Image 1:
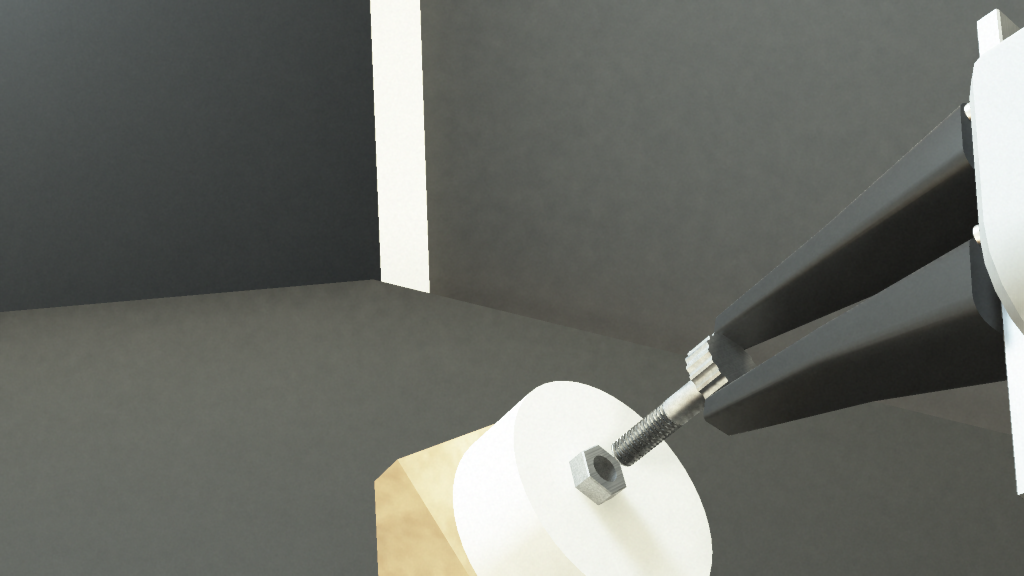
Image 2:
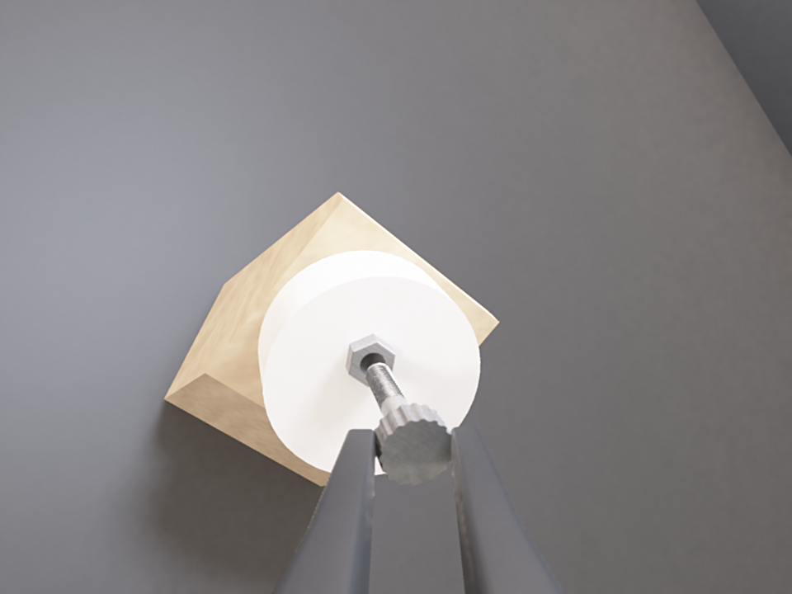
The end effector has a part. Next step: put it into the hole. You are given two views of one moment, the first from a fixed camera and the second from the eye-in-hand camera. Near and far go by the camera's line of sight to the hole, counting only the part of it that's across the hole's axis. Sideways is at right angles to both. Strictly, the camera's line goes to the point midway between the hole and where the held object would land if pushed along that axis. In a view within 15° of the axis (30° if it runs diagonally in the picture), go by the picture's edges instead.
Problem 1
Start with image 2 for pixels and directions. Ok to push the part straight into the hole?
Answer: Yes. It's lined up and straight, so push it straight in.
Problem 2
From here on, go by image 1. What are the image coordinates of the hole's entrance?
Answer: [605, 468]
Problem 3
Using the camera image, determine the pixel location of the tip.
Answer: [621, 454]
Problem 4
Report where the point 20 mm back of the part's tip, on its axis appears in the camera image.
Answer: [671, 415]
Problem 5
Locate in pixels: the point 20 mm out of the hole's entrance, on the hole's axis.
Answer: [653, 430]
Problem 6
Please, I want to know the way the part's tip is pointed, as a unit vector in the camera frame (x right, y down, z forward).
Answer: [-0.60, 0.60, 0.53]
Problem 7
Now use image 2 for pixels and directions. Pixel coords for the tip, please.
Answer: [377, 374]
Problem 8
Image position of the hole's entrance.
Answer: [372, 364]
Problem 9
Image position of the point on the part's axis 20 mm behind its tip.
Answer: [393, 405]
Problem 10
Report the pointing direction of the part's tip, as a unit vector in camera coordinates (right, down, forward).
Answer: [-0.25, -0.33, 0.91]
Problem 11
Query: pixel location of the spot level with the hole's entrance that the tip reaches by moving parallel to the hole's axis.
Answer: [372, 364]
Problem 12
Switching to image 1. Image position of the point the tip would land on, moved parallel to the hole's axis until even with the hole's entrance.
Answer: [604, 468]
